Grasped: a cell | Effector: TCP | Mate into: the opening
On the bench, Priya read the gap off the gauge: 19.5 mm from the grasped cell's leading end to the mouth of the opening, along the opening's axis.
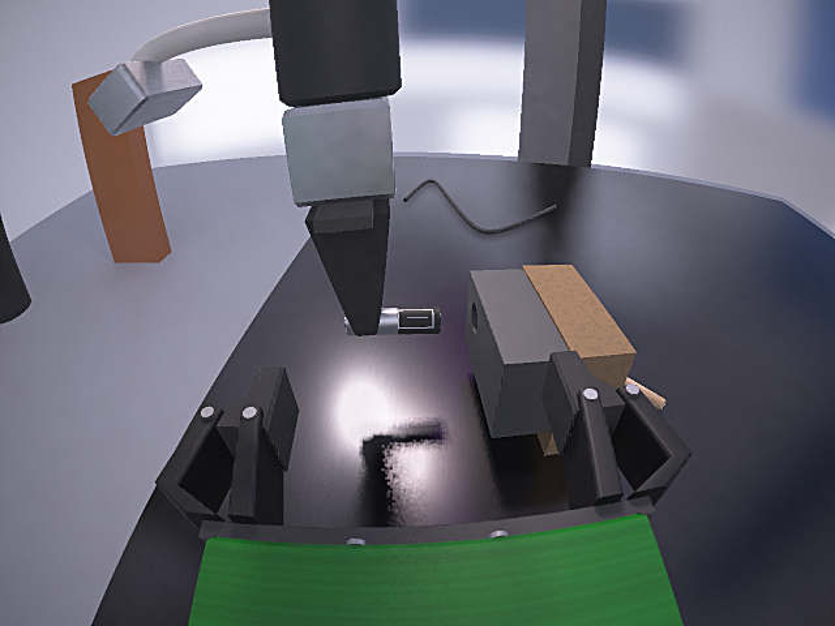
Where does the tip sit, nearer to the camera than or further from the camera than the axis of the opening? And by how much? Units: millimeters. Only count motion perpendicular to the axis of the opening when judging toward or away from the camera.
Hard to tell from this view: somewhere between 15.0 mm nearer and 1.0 mm further. A closer look or another angle would help.
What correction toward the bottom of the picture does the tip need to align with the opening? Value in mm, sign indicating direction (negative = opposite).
-0.2
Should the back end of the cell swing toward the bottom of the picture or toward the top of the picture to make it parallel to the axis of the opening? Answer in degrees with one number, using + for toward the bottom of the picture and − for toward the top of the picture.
1
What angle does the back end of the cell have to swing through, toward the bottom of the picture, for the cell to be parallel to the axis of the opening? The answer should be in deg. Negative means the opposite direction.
1
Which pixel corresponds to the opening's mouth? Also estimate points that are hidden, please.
(474, 318)
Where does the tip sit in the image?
(439, 320)
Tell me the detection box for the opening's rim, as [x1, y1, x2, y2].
[471, 302, 477, 333]
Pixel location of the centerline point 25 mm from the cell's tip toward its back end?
(393, 321)
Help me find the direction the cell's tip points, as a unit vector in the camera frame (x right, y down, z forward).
[1.00, -0.02, 0.08]
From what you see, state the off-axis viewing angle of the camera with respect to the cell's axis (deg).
82
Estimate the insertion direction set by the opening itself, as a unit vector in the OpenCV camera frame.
[1.00, -0.05, 0.06]
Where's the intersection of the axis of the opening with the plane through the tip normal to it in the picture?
(439, 319)
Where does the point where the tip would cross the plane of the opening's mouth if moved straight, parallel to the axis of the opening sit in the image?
(474, 318)
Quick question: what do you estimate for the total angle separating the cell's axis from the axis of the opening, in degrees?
2
